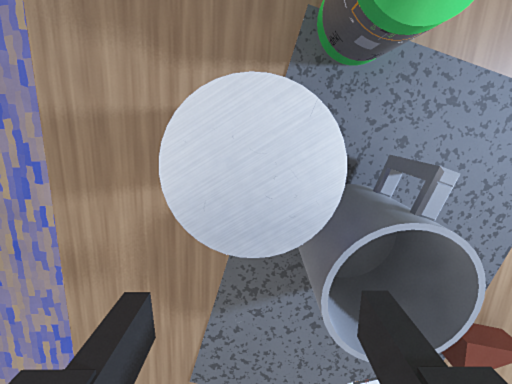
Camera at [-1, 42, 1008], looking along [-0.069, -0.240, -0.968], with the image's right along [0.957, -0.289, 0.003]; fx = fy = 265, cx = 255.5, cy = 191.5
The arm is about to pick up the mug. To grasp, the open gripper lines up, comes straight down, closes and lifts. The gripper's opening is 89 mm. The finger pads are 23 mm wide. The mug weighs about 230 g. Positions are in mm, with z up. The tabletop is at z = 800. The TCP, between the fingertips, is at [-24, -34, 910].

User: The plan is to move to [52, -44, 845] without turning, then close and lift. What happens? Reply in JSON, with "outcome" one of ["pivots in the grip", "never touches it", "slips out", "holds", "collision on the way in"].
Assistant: {"outcome": "holds"}

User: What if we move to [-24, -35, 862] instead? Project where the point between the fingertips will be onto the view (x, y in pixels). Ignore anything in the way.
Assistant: [256, 259]
